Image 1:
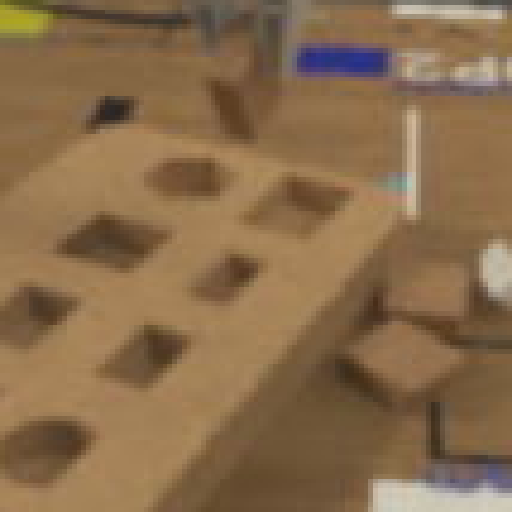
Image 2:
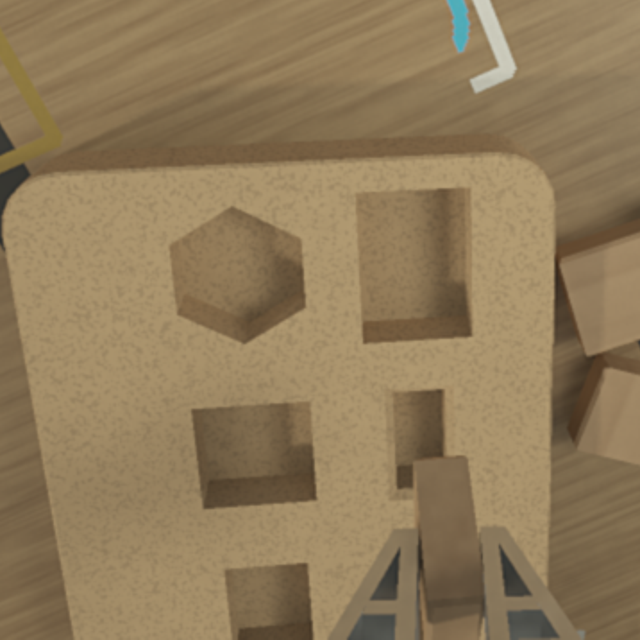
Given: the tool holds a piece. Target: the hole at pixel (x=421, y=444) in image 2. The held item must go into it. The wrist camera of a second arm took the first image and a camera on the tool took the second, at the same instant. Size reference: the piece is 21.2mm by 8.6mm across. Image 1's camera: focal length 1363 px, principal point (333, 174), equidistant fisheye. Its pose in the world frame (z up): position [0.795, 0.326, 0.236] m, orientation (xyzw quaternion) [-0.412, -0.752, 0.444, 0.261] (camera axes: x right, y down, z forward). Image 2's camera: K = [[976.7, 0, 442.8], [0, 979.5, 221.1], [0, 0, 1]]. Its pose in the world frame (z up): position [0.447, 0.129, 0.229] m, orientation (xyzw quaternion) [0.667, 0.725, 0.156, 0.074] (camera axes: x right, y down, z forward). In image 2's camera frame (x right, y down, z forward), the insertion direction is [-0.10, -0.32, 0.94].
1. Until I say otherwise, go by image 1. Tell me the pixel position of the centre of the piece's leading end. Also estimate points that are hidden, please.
(258, 109)

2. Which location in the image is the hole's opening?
(228, 274)

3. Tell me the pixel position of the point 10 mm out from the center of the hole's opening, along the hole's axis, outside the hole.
(227, 240)

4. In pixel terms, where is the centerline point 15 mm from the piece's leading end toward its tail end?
(245, 71)

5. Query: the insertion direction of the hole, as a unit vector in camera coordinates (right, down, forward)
[-0.03, 0.88, 0.47]

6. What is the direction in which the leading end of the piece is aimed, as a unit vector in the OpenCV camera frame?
[0.17, 0.59, 0.79]

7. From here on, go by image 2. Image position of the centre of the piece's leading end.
(439, 486)

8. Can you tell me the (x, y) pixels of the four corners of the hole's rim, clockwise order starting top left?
(393, 396), (446, 392), (448, 490), (397, 494)

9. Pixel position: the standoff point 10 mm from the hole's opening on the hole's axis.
(425, 471)

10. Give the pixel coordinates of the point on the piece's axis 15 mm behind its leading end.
(448, 573)

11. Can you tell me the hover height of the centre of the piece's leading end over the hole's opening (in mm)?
39.6

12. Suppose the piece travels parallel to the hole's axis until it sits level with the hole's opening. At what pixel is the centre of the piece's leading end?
(420, 375)

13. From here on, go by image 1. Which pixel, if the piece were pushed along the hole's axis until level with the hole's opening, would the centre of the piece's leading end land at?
(258, 245)

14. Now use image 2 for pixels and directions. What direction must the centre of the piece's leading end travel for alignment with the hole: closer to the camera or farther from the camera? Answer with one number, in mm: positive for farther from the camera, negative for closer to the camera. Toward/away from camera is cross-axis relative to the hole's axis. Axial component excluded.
+16.2

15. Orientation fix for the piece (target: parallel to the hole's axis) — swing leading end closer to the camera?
no

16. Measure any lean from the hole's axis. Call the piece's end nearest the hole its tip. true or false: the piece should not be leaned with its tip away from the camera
false

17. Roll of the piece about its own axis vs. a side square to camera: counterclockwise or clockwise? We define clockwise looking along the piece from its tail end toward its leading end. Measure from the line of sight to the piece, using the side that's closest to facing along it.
clockwise

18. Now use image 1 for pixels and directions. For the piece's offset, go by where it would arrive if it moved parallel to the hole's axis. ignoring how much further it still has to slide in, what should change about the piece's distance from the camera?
make it closer

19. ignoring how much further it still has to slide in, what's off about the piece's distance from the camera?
it's too far

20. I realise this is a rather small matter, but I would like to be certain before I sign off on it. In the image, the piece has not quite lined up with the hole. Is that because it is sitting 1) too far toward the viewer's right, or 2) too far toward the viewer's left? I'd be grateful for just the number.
1

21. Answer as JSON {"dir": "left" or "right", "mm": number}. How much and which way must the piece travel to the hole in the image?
{"dir": "left", "mm": 8.0}
